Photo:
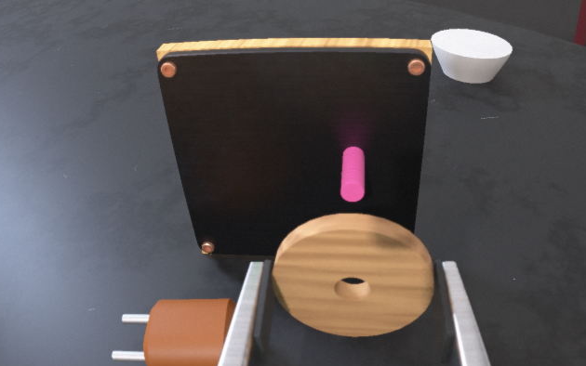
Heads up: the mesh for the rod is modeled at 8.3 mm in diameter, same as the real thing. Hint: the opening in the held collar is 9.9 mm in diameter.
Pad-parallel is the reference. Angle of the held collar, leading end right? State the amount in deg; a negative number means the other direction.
4
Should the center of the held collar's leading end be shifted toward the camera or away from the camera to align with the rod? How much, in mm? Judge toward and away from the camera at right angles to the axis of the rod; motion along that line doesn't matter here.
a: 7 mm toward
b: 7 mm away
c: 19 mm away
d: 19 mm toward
b
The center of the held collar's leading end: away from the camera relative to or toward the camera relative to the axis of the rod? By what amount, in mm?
toward, 7 mm
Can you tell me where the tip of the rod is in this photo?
[352, 192]
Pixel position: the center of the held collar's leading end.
[353, 272]
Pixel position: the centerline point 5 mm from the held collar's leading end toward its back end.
[352, 286]
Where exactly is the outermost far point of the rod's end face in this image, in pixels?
[352, 201]
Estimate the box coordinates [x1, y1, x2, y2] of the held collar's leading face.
[275, 212, 432, 320]
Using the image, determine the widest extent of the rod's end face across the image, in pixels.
23 px
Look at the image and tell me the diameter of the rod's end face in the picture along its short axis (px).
18 px
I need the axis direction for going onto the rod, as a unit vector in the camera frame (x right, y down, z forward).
[0.02, -0.63, 0.78]
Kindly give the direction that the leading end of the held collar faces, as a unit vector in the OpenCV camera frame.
[0.07, -0.63, 0.78]
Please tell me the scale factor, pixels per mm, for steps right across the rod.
2.8
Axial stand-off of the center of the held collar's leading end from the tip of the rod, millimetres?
45 mm
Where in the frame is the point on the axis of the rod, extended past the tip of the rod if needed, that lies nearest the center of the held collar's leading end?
[349, 288]
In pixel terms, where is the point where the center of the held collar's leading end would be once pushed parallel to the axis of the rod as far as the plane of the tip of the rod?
[355, 177]
